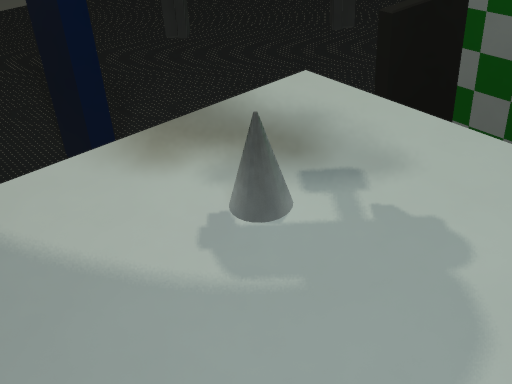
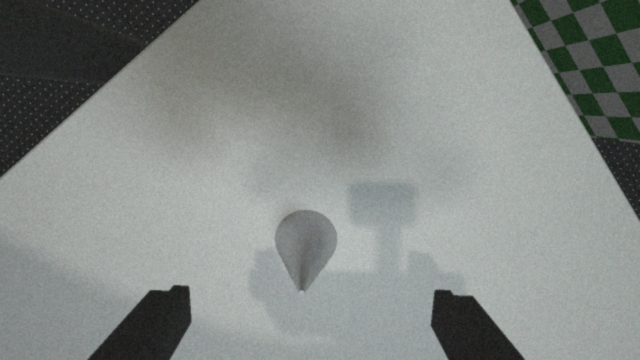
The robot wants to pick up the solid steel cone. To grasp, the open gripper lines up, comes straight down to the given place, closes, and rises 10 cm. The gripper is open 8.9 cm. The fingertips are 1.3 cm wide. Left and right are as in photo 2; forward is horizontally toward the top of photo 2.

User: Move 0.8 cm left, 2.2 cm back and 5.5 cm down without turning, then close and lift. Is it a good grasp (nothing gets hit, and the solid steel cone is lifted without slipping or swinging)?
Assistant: Yes

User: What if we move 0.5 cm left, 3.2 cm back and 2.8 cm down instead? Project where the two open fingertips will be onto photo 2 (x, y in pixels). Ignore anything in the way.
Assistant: [207, 331] and [395, 333]

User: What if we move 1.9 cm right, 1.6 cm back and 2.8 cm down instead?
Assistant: [258, 299] and [450, 302]
